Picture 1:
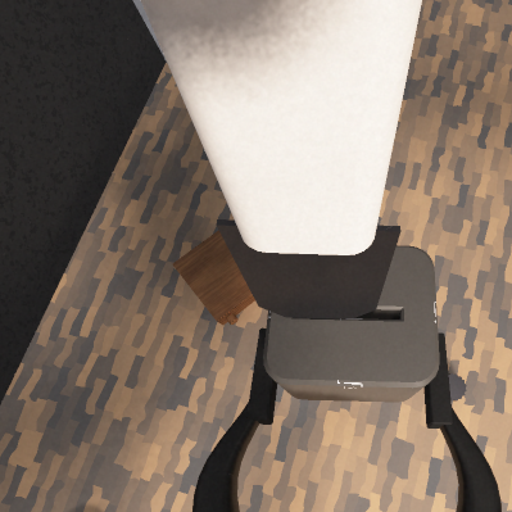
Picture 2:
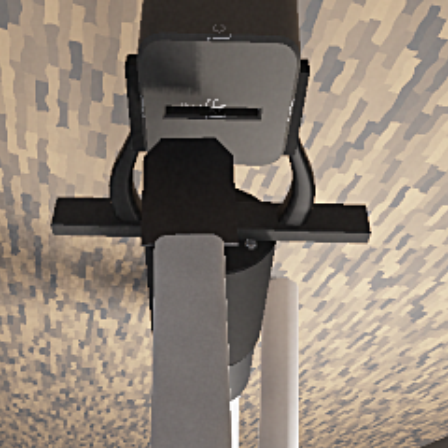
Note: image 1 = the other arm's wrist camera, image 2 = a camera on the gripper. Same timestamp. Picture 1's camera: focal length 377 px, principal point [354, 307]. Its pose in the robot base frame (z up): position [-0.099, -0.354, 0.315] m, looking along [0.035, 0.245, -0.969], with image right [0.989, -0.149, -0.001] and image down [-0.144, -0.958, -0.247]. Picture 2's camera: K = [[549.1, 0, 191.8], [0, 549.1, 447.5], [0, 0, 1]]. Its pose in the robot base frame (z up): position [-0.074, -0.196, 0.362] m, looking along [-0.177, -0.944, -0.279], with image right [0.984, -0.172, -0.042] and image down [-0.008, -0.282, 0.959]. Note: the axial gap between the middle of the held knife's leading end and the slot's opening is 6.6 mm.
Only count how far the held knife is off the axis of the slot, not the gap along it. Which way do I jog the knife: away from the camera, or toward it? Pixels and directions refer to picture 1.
away
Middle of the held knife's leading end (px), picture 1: [319, 317]
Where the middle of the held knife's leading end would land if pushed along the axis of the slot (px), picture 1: [320, 325]

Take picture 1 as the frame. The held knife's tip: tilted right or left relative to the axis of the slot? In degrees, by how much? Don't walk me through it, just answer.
2° left
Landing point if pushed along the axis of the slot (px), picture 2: [188, 123]
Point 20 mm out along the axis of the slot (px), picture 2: [210, 159]
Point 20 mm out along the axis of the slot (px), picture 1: [347, 283]
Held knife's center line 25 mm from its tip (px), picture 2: [188, 198]
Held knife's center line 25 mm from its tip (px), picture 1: [314, 275]
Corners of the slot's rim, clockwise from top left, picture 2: [164, 107], [259, 109], [258, 118], [165, 116]
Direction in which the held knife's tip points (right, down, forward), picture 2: [-0.01, -0.92, 0.38]
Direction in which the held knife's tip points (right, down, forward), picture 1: [-0.05, 0.35, 0.94]

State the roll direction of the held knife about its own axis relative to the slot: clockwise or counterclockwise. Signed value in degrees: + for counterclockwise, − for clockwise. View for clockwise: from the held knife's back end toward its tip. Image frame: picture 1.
1

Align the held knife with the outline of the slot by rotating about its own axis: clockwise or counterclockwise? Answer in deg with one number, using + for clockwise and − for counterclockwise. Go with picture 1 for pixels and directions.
1
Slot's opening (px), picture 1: [347, 312]
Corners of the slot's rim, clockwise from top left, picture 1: [294, 306], [401, 309], [401, 318], [294, 316]
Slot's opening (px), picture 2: [212, 113]
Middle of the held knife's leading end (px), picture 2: [188, 138]
